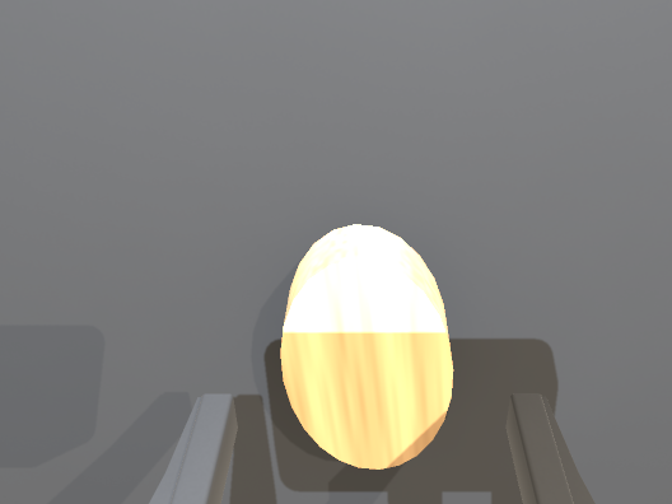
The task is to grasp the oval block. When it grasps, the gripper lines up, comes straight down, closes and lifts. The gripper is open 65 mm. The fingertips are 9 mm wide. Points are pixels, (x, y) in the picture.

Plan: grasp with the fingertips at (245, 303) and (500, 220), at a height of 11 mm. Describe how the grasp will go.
It slips out as the fingers close.
